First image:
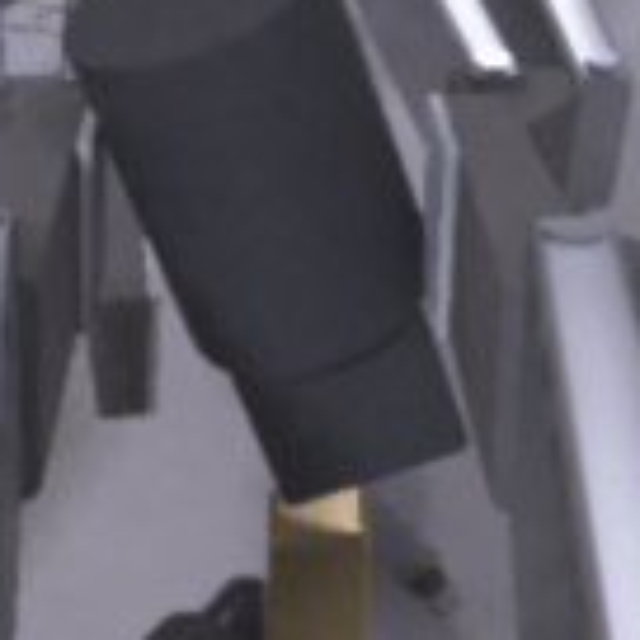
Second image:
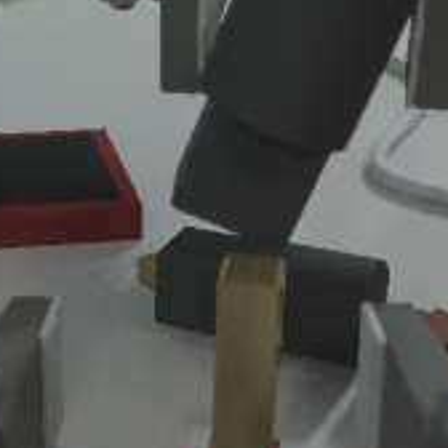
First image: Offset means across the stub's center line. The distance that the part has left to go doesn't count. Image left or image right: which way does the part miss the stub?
Image right

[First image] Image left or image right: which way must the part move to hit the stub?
Image left

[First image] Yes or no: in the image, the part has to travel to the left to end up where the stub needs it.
Yes

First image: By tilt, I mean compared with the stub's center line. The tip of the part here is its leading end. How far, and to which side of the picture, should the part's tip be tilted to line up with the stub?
20° to the left

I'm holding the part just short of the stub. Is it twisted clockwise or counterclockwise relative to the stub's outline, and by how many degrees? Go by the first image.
Counterclockwise, 5 degrees.

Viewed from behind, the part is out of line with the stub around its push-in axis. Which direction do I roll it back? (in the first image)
Clockwise

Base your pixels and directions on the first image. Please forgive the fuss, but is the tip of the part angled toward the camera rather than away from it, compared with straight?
No

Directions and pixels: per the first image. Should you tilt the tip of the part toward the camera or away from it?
toward

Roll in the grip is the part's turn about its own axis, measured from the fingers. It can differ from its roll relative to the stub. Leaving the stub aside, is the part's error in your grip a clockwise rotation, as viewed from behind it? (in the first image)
No

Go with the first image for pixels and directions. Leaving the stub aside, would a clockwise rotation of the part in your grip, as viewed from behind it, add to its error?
No
